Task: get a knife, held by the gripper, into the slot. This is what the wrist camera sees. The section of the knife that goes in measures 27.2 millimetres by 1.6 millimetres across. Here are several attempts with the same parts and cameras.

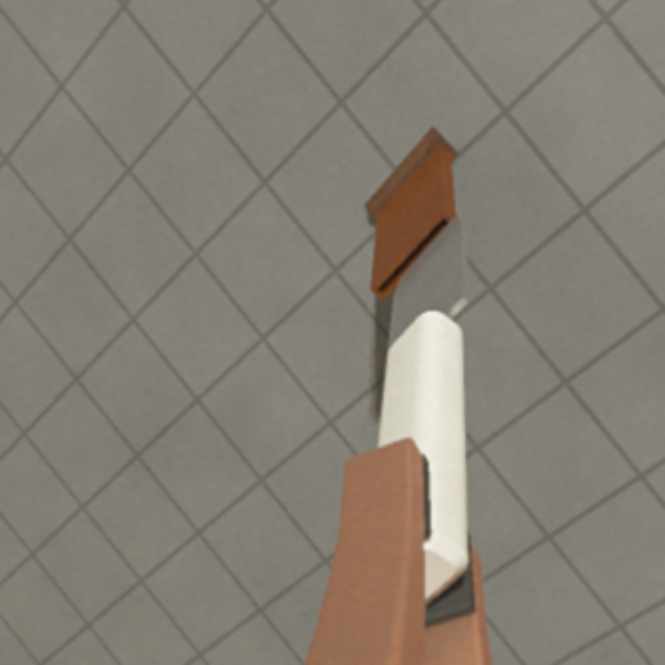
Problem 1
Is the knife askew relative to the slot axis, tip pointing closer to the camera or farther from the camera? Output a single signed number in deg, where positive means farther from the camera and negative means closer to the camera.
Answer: 1

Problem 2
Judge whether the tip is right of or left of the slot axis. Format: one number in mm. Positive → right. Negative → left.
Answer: 4.6

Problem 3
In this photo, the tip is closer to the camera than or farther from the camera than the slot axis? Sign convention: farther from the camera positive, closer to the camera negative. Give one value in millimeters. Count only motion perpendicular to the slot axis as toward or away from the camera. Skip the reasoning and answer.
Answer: -4.5

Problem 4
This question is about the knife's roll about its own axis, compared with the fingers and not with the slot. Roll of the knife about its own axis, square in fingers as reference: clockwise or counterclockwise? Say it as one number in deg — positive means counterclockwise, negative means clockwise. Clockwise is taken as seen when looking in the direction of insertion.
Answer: 27

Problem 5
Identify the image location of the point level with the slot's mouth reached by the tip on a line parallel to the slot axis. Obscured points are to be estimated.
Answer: (429, 241)

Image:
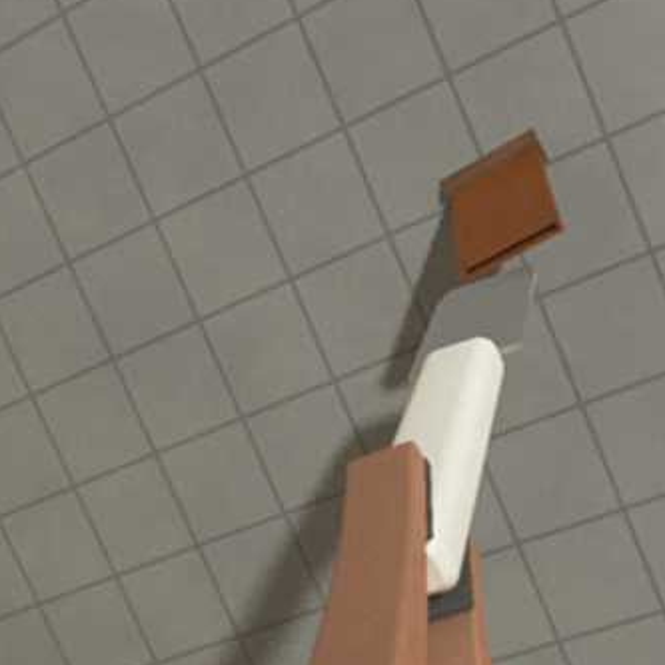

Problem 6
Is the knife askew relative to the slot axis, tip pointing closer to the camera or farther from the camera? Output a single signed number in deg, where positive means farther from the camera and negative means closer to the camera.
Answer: 8

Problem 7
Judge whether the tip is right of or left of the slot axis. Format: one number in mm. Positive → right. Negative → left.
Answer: -7.0

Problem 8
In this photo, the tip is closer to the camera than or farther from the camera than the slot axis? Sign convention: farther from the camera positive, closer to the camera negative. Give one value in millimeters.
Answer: 1.8

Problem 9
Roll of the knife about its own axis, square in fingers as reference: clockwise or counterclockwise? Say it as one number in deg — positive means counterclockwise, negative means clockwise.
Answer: 1

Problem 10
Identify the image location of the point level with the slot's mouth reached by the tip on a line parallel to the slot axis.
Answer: (487, 260)
